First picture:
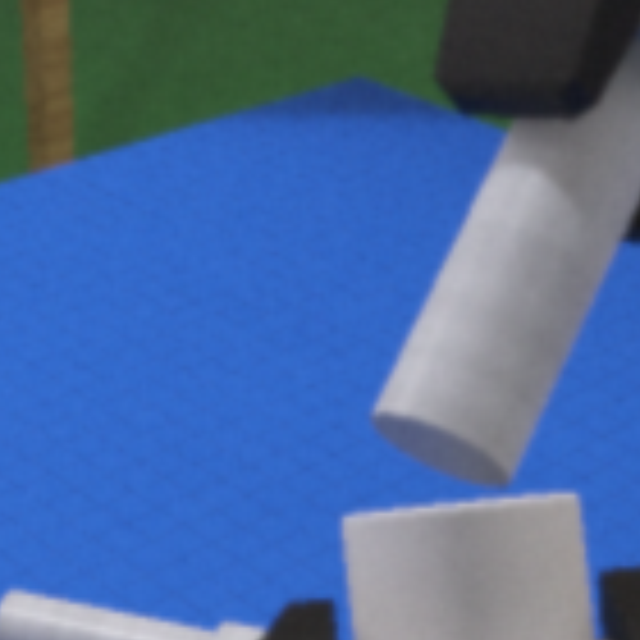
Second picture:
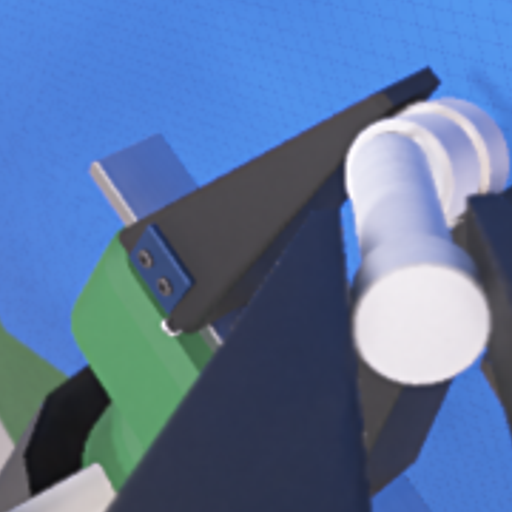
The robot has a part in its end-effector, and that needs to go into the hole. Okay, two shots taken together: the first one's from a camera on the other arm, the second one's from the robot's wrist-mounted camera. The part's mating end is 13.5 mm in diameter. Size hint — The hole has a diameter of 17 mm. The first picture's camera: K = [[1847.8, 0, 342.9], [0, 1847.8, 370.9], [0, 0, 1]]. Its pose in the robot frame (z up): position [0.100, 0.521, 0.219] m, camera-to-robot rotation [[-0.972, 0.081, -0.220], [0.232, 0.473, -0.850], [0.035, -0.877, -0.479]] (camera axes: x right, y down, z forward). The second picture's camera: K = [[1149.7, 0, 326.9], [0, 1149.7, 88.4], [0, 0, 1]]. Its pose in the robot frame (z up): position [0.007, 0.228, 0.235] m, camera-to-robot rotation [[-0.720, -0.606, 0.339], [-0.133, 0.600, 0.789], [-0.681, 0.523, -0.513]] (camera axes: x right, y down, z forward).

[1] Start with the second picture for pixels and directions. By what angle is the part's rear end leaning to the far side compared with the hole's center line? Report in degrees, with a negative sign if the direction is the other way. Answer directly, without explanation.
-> -24
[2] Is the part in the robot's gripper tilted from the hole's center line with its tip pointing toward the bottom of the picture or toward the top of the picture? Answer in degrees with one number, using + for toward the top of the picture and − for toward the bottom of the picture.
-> 24
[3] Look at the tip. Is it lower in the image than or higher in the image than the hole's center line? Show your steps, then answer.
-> Tip at (389, 170), hole at (397, 178)
Gap along the axis ≈ 4.9 mm
Pushed straight in, it lands at (402, 166)
Its miss has a component of 10.2 px toward the top of the picture
Scale that way ≈ 5.8 px/mm
Offset = 10.2 / 5.8 = 1.8 mm
=> Higher
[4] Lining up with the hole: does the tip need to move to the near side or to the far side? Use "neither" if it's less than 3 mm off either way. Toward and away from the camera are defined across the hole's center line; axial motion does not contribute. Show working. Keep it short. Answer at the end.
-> The second picture: tip at (389, 170), hole at (397, 178)
The first picture: tip at (440, 450), hole at (459, 504)
Let g be the gap along the axis, d the offset away from the second picture's camera, and s the offset downward in the second picture
s ≈ -1.8 mm
In the second picture it looks 0.8 mm out along the axis: 0.46 g + 0.89 d + 0.01 s = 0.8
In the first picture it looks 4.9 mm out along the axis: 1.0 g + 0.01 d = 4.9
Solving: g = 4.9 mm, d = -1.6 mm
=> neither
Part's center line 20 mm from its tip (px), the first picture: (529, 259)
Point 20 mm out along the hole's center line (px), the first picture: (434, 277)
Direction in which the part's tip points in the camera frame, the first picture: [-0.42, 0.86, -0.28]
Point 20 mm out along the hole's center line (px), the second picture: (343, 198)
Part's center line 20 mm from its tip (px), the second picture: (400, 222)
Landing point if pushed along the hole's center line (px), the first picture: (446, 506)
